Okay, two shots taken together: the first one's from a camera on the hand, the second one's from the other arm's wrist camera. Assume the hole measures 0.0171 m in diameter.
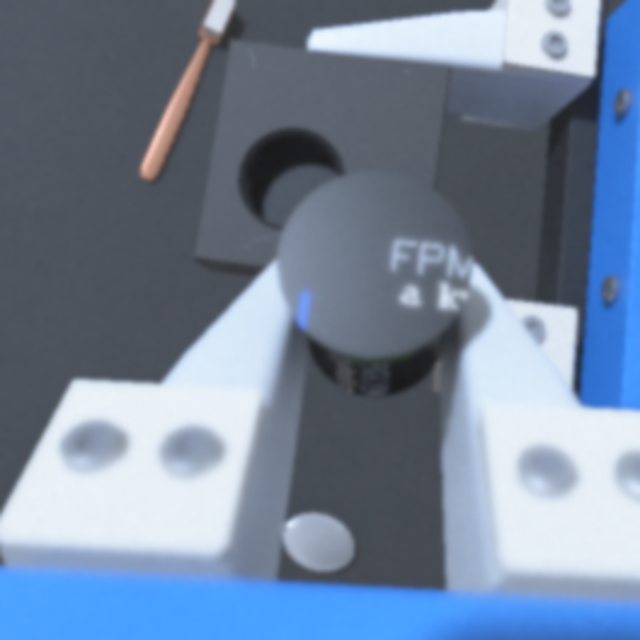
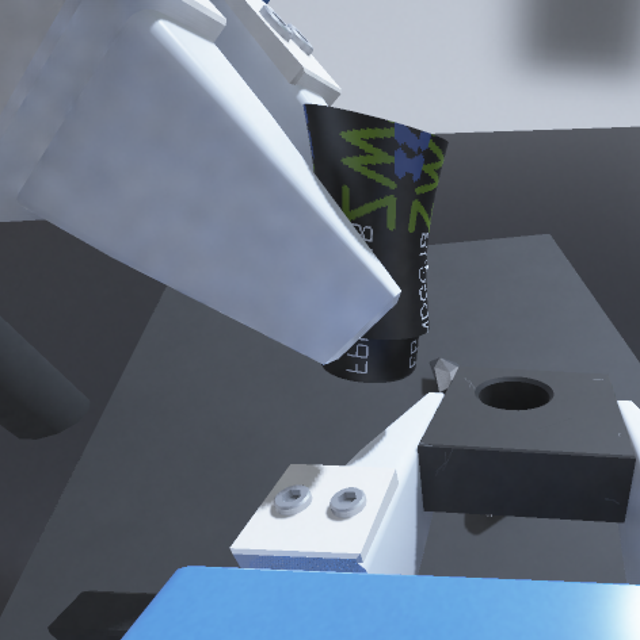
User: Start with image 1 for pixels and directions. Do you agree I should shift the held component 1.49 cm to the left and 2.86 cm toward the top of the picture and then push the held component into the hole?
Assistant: Not yet. Tilt the held component's rear end 9 degrees toward the bottom of the picture, pivoting on its leading end. Then make that move, and guide it straight in.
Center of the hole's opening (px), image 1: [291, 179]
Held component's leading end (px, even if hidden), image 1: [376, 338]
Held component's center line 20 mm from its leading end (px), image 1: [375, 306]
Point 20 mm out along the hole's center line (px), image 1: [277, 144]
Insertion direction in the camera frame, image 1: [-0.01, 0.15, 0.99]
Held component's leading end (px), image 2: [369, 365]
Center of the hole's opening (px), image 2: [514, 392]
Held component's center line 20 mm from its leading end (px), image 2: [374, 256]
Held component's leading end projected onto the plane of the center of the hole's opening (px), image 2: [377, 423]
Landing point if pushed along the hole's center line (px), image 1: [376, 341]
